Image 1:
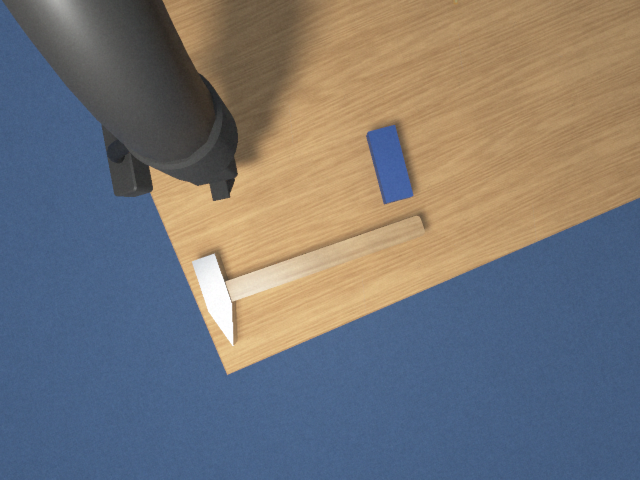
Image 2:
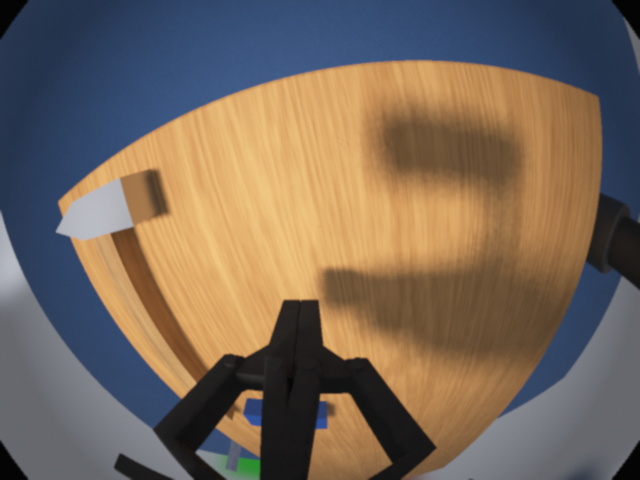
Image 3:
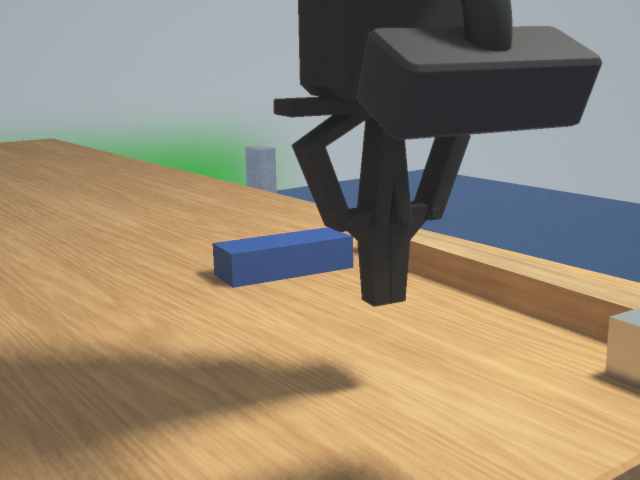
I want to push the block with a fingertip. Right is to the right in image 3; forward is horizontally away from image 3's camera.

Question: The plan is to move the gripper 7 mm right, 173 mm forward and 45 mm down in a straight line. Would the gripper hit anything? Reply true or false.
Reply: true
